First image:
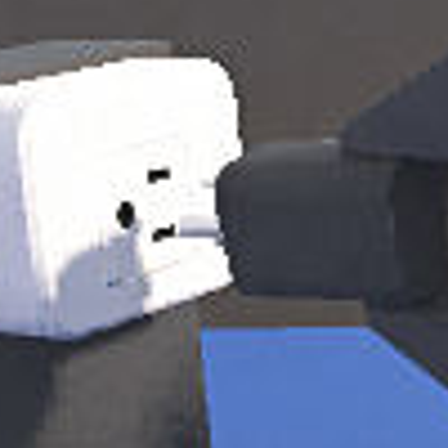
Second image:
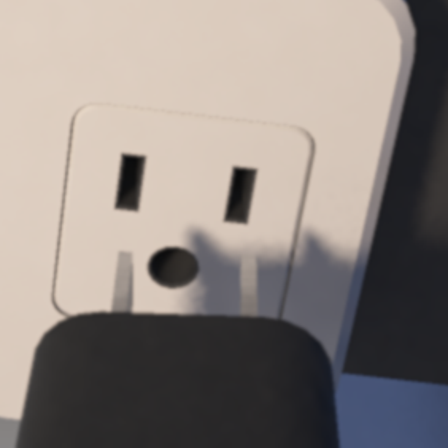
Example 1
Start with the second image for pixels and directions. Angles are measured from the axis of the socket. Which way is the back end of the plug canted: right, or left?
It's canted left.
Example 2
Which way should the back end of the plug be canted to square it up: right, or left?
It should be canted right.
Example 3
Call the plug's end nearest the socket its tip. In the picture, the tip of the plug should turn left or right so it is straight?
left
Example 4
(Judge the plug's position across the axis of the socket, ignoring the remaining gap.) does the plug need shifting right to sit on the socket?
no
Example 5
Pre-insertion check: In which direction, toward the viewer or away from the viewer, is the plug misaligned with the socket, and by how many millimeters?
Away from the viewer, 0.7 mm
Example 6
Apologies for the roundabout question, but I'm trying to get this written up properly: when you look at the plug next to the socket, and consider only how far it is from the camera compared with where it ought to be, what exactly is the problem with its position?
It's too far from the camera
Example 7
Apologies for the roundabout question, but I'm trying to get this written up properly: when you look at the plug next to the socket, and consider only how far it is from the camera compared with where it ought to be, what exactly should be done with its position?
Move it closer to the camera
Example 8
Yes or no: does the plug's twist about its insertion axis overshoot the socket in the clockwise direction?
No
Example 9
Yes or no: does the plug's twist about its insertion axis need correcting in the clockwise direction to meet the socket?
Yes
